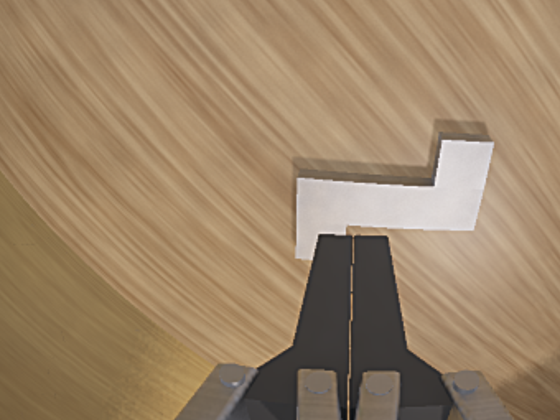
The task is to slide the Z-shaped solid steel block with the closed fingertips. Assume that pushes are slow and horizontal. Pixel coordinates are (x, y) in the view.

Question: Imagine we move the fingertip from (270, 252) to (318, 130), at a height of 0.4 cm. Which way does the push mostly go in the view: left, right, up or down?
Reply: up

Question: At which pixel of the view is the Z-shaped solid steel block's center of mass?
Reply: (389, 202)

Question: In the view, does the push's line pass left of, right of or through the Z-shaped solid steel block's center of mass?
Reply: Left of it

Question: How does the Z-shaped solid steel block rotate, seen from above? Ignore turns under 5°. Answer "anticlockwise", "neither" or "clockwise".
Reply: clockwise
